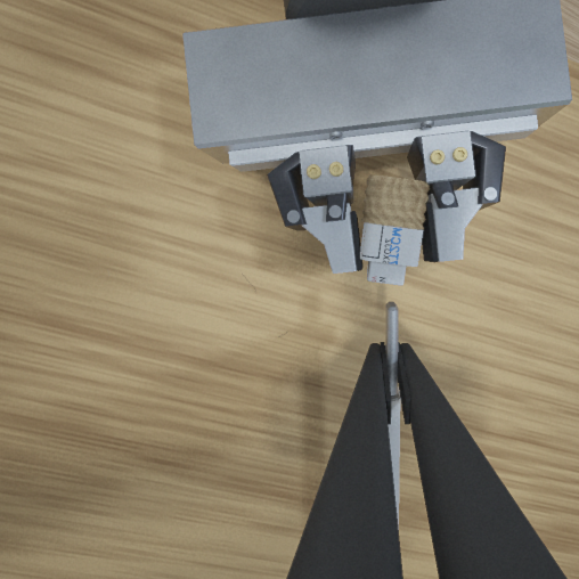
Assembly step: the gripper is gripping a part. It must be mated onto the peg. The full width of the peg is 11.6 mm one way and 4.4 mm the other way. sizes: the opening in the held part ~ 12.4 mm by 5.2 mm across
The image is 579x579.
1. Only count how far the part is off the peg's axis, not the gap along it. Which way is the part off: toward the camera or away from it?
Away from the camera, 4.6 mm.
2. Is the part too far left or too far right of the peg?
left
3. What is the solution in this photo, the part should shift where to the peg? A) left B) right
B
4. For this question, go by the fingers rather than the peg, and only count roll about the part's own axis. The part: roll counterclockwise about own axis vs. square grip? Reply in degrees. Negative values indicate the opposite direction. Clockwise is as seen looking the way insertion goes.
0
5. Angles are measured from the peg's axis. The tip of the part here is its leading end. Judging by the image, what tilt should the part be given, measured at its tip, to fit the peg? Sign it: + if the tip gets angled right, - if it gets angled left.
7°
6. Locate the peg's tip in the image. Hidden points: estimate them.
(392, 304)
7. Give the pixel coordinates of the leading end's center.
(383, 278)
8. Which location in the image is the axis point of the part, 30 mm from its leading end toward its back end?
(394, 202)
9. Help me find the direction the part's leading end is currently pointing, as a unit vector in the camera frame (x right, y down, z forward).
[-0.13, 0.98, 0.12]
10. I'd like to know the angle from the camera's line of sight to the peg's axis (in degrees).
76°
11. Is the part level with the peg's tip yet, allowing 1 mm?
No
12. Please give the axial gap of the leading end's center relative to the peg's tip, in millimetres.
9.3 mm
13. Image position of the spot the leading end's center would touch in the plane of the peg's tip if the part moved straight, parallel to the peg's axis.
(383, 301)
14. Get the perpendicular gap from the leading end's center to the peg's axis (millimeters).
5.6 mm
